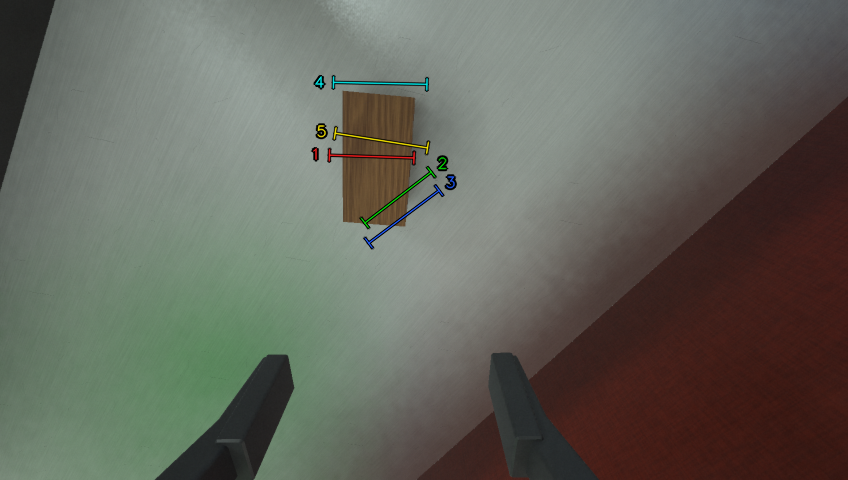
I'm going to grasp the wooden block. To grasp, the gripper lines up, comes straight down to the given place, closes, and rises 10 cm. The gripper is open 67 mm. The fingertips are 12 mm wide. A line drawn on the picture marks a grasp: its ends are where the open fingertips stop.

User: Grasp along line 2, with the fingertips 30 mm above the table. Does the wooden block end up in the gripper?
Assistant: No.
